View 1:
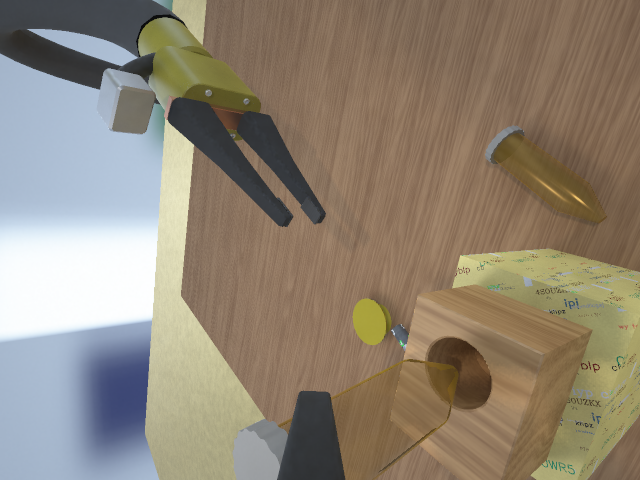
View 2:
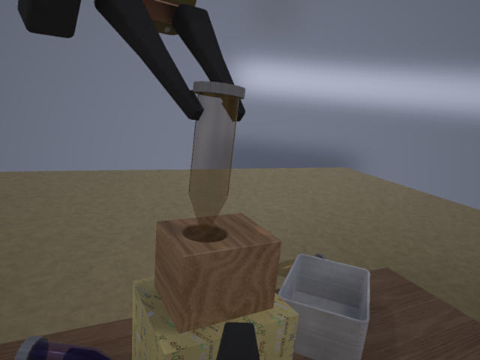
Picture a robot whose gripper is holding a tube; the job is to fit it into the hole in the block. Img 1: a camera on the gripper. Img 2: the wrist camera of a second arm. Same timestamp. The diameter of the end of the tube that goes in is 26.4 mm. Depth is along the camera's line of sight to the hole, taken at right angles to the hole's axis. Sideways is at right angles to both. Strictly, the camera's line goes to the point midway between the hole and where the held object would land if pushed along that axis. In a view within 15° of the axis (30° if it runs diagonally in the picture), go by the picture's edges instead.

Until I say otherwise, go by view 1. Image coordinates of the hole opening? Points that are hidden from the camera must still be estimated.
(455, 373)
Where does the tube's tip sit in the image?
(451, 372)
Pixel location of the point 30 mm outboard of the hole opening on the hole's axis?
(411, 392)
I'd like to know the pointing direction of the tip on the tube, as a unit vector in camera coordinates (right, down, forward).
[0.76, -0.11, 0.64]
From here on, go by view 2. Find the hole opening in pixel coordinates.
(205, 232)
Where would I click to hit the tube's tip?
(204, 228)
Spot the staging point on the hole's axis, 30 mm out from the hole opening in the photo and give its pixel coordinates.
(208, 190)
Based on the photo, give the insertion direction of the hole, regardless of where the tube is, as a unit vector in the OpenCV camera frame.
[-0.09, 0.97, 0.24]
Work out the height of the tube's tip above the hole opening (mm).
2.9
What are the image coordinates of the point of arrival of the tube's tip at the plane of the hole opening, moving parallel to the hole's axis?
(204, 232)
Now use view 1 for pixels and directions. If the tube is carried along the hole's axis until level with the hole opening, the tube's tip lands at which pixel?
(455, 370)
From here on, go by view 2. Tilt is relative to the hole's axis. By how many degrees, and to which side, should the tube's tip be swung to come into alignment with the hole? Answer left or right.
1.9 degrees, right
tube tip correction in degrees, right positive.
1.9
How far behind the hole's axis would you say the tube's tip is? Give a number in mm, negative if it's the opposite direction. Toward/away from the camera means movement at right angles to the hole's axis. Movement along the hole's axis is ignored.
-0.9
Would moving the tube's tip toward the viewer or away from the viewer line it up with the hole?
Away
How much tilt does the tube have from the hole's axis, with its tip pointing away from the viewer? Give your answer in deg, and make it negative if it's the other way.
-5.2
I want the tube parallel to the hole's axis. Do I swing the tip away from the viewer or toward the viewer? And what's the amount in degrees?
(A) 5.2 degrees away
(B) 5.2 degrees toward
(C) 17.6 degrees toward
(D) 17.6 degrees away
A
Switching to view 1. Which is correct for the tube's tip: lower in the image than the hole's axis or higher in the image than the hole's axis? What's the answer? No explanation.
Higher
